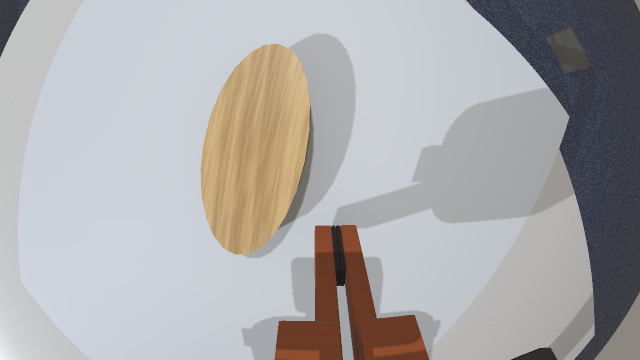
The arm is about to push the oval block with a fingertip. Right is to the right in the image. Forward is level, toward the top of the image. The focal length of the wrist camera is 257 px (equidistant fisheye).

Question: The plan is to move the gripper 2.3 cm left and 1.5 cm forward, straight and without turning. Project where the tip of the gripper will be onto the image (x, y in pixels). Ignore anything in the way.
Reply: (288, 204)

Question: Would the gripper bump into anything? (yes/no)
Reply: yes
